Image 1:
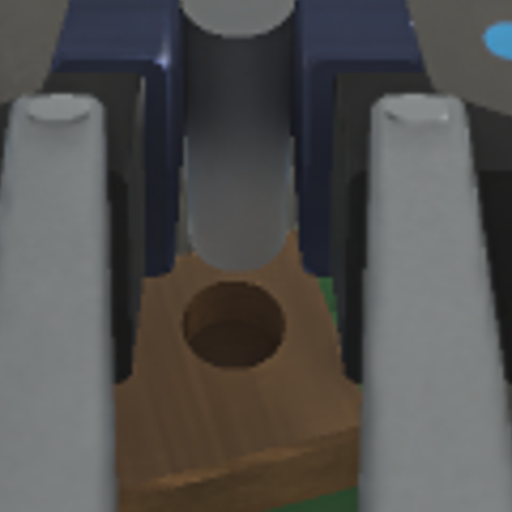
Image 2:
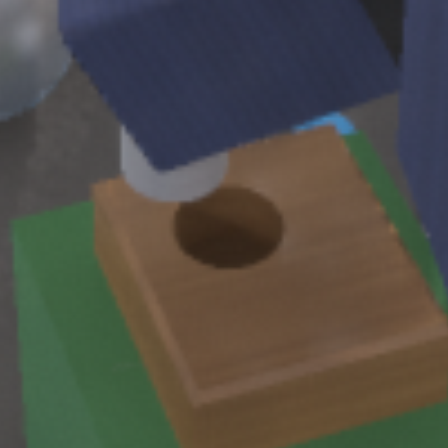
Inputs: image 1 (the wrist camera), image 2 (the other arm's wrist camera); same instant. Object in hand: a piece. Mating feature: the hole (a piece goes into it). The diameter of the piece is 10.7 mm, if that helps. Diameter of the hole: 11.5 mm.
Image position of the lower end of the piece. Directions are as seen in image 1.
(237, 230)
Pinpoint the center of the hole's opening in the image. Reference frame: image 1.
(233, 324)
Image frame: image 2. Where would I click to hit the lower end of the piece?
(174, 161)
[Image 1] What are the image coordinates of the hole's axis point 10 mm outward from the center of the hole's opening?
(236, 271)
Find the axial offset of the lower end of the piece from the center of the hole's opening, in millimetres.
10
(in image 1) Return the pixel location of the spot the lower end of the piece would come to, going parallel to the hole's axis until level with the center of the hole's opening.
(235, 281)
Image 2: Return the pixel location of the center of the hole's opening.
(228, 226)
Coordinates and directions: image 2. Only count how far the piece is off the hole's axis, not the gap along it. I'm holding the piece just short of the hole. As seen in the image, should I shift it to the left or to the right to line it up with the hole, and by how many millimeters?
To the right, 6 mm
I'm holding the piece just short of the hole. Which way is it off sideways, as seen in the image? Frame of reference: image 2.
Left.
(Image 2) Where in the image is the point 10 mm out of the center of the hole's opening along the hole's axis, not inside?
(230, 159)
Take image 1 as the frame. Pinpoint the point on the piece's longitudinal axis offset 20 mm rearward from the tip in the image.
(237, 111)
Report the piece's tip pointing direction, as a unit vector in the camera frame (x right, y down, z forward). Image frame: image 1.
[0.00, 0.71, 0.71]
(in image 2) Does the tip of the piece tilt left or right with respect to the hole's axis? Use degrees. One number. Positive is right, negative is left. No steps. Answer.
-0.3
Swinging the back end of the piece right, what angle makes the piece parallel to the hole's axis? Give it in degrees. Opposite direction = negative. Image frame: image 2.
-0.3
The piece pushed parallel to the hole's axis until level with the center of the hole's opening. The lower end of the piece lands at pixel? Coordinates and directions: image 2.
(173, 226)
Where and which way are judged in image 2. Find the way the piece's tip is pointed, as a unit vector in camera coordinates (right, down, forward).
[0.03, 0.74, 0.68]
